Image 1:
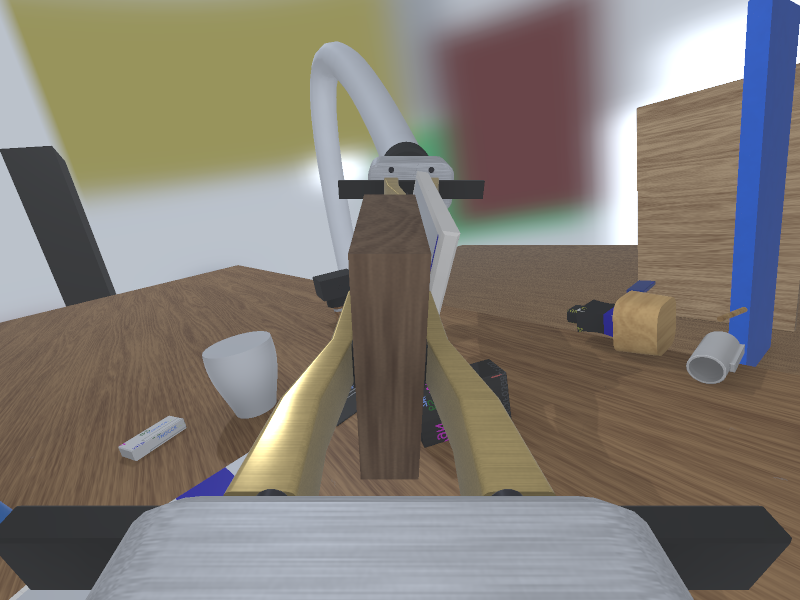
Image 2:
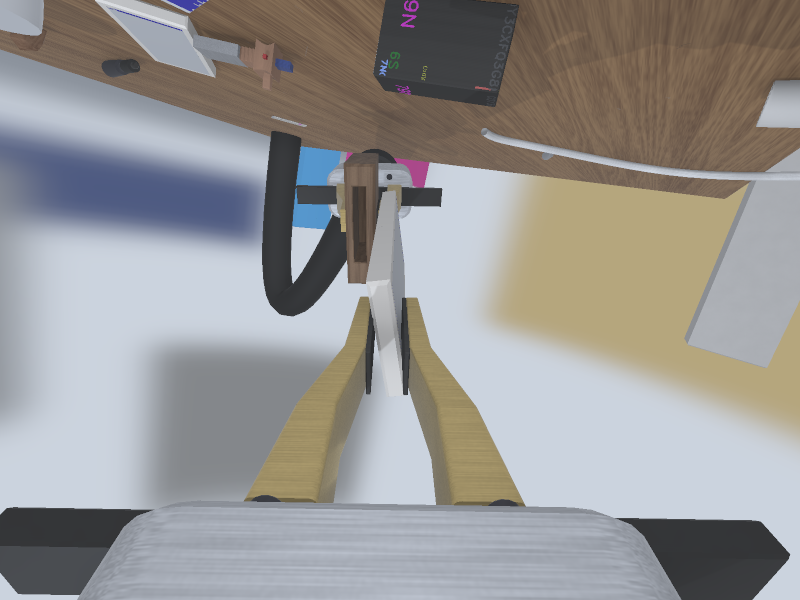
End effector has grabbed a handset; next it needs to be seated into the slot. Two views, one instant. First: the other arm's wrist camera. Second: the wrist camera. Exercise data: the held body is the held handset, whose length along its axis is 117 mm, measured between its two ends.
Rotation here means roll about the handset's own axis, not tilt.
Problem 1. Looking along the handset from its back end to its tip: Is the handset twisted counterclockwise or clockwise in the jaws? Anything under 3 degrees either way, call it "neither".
counterclockwise
